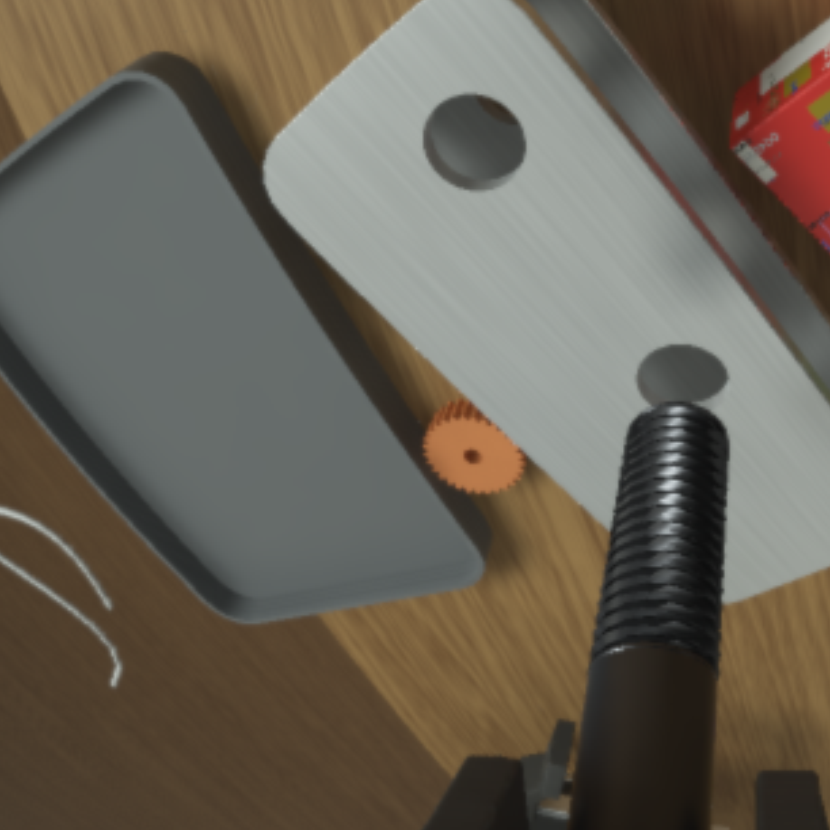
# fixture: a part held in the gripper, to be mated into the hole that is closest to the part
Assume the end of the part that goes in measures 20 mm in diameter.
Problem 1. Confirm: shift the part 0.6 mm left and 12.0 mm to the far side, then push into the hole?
Yes. It's already straight, so go ahead.
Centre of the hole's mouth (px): [682, 381]
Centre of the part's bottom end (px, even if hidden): [678, 438]
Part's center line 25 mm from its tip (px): [667, 537]
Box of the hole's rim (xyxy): [636, 344, 729, 417]
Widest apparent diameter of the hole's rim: 93 px
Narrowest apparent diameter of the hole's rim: 73 px
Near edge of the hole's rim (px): [687, 344]
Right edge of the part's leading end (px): [726, 444]
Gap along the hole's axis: 32.2 mm
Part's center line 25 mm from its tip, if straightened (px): [667, 538]
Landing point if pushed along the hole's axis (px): [690, 339]
